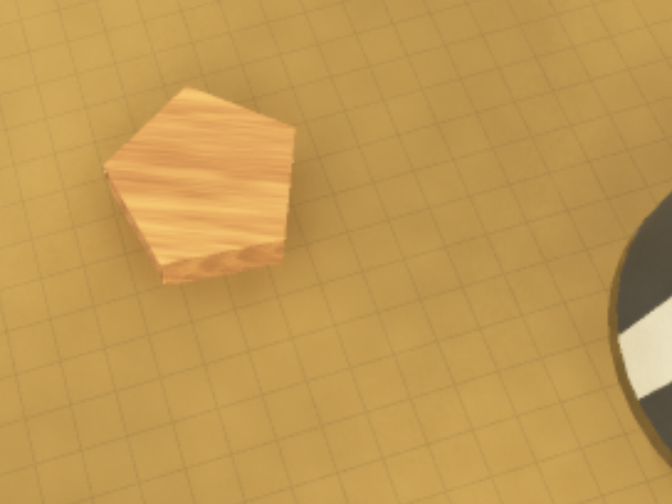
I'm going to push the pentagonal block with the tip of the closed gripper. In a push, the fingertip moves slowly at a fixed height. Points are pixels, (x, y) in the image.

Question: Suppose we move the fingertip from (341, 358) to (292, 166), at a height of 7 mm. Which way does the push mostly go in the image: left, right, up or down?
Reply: up

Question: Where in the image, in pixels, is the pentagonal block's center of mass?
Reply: (207, 188)

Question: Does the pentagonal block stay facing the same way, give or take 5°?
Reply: No.
